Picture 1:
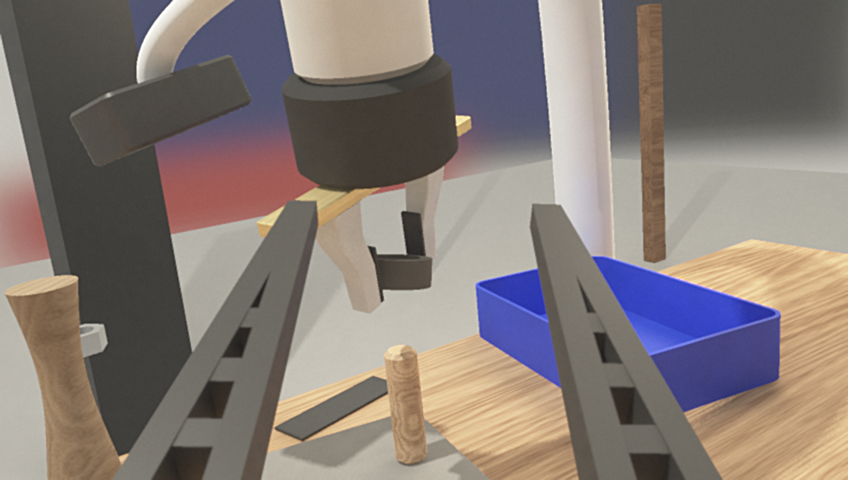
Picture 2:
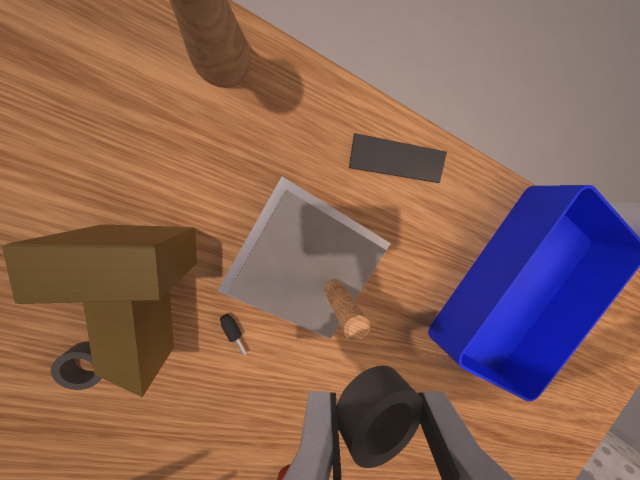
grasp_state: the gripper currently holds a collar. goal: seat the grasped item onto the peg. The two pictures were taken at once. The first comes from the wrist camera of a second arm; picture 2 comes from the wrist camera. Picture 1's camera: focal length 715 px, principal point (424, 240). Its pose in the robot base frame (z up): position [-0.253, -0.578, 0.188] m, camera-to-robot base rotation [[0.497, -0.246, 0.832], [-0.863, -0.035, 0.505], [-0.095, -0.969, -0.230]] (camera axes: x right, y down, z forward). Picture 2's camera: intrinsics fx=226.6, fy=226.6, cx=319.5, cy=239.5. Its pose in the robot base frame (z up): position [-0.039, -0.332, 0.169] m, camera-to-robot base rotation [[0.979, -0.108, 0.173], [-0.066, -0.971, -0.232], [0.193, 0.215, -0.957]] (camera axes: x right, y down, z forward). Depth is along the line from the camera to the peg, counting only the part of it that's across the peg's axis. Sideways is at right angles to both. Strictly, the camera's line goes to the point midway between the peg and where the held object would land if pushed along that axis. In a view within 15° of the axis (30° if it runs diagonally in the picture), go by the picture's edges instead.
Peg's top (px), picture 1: (400, 349)
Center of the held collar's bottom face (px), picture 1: (395, 285)
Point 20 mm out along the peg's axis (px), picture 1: (395, 307)
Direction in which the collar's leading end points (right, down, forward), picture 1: [-0.03, 1.00, 0.07]
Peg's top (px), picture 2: (358, 330)
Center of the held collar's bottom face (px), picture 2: (369, 399)
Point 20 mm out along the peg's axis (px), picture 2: (374, 357)
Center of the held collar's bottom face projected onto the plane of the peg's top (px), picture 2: (344, 344)
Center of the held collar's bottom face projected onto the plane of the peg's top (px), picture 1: (403, 358)
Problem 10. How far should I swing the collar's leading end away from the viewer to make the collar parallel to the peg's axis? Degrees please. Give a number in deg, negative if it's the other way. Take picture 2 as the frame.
+6
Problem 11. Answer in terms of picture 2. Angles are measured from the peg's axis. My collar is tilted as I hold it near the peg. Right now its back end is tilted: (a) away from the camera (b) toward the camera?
a
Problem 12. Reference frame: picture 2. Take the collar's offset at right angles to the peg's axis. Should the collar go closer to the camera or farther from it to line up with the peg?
Closer
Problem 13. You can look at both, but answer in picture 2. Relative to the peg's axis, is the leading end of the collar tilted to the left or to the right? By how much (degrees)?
10° left
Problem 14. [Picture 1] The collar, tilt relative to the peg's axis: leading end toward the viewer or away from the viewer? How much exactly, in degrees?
9° toward
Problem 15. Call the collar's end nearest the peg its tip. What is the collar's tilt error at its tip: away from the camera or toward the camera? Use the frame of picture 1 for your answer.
The tip is off by 9° toward the camera.
